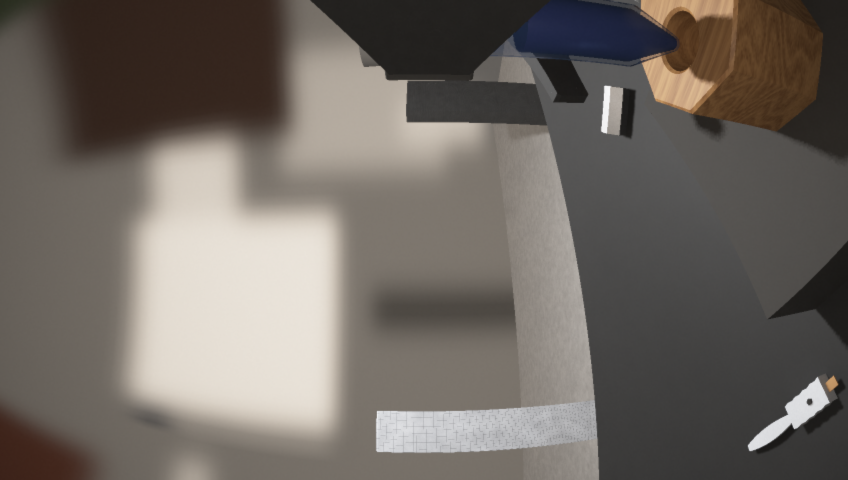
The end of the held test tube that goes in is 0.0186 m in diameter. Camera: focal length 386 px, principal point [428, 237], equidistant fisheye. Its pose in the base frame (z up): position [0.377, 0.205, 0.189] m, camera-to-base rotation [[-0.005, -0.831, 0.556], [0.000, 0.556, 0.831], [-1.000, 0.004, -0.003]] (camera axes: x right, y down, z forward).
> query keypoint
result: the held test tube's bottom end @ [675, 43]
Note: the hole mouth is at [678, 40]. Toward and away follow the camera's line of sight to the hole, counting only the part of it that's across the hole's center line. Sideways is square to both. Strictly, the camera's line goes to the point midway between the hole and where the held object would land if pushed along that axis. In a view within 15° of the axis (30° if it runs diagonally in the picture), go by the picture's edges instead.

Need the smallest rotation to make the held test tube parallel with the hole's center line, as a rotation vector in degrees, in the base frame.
[1, 2, 0]
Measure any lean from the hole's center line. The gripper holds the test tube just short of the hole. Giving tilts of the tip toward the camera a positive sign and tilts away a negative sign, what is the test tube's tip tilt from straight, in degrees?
-2°
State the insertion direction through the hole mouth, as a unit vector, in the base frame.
[0.00, 0.00, -1.00]
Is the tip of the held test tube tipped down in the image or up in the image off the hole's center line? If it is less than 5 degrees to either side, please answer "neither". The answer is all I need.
neither
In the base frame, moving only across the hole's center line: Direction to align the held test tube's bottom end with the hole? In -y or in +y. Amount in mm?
1 mm -y
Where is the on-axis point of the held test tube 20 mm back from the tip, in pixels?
[620, 33]
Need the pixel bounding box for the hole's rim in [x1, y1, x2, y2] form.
[661, 9, 696, 70]
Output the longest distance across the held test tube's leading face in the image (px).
15
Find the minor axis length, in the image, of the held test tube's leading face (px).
9
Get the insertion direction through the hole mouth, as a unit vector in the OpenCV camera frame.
[1.00, 0.00, 0.00]
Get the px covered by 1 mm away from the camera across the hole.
1.9
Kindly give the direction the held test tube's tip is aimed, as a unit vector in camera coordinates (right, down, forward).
[1.00, -0.04, 0.02]
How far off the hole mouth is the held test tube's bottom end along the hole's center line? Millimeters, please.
1 mm
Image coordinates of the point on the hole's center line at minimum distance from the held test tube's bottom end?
[675, 39]
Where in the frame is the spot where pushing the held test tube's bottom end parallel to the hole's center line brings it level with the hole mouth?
[677, 44]
